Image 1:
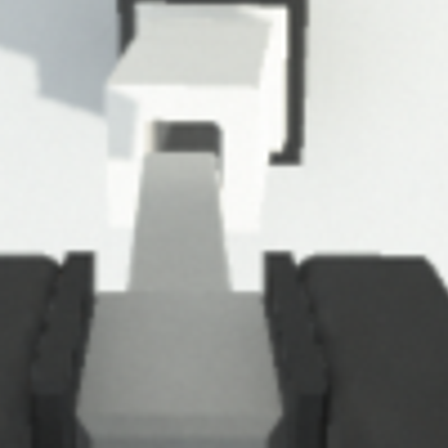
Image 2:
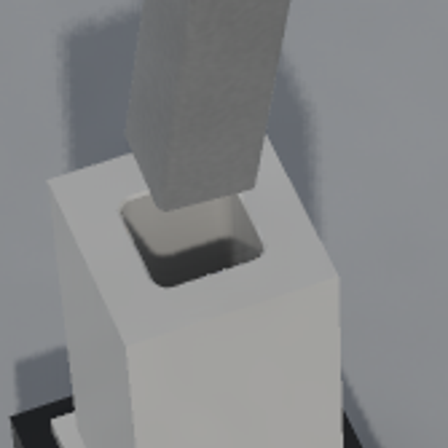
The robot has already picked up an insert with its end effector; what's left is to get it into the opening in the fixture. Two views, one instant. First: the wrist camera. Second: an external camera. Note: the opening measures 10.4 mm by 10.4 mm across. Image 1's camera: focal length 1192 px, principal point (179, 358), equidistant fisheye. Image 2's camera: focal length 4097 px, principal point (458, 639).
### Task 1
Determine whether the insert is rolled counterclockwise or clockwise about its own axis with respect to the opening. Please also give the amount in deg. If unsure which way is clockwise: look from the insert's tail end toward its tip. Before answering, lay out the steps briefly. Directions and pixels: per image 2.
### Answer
Across its tip, its midline runs from (140, 172) to (239, 147)
Matched to the opening, that would run from (140, 172) to (239, 147)
So it's rolled about 0°
Final answer: 0°

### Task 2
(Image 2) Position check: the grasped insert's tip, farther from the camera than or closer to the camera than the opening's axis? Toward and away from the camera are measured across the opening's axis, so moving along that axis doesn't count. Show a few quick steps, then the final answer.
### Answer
Image 2: tip at (189, 160), opening at (191, 227)
Image 1: tip at (179, 187), opening at (182, 158)
Let g be the gap along the axis, d the offset away from image 2's camera, and s the offset to the right in image 2
s ≈ 0.3 mm
In image 2 it looks 5.8 mm out along the axis: 0.62 g + 0.79 d = 5.8
In image 1 it looks 0.8 mm across the axis (right is positive): -1.0 d - 0.01 s = 0.8
Solving: g = 10.4 mm, d = -0.8 mm
Final answer: closer

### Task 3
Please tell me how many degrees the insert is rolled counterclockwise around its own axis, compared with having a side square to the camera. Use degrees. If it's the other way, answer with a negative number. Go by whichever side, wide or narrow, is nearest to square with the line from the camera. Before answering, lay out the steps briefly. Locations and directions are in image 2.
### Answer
Across its tip, its midline runs from (140, 172) to (239, 147)
Square to the camera, that would run from (137, 151) to (242, 169)
So it's rolled about 29° counterclockwise
Final answer: 29

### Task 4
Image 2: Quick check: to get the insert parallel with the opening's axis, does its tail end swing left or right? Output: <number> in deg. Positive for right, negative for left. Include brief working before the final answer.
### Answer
Tip at (189, 160)
20 mm back along its center line: (212, 21)
If it were straight, that would be at (178, 5)
The difference has a component of 32.9 px right
At about 12.27 px/mm, that's 32.9 / 12.27 = 2.7 mm
Its tail end leans asin(2.7 / 20) = 8° that way, so its tip points left
Final answer: -8

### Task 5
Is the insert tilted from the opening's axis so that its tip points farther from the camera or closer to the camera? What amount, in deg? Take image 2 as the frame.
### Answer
farther, 5°

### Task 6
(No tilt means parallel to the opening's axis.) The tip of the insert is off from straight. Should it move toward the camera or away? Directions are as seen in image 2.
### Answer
toward

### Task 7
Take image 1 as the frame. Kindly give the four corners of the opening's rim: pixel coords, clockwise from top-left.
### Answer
(142, 119), (221, 122), (221, 196), (143, 193)

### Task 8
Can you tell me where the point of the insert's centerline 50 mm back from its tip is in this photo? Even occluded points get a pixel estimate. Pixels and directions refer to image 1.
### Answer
(179, 346)

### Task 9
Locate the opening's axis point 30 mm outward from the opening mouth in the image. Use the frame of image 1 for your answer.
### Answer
(149, 252)

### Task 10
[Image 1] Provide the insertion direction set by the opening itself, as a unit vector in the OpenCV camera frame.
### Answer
[0.12, -0.49, 0.86]

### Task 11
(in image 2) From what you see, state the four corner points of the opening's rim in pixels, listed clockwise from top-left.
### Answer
(116, 202), (225, 167), (268, 253), (157, 289)

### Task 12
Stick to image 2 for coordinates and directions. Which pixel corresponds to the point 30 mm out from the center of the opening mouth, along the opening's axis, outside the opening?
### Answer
(175, 1)

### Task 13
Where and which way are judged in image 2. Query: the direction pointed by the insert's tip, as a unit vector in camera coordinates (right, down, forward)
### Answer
[-0.15, 0.47, 0.87]

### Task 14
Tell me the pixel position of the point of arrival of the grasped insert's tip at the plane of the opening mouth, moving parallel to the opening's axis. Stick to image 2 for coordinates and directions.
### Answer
(195, 235)

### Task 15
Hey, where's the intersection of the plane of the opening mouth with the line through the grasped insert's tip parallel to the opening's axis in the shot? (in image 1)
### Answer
(188, 158)
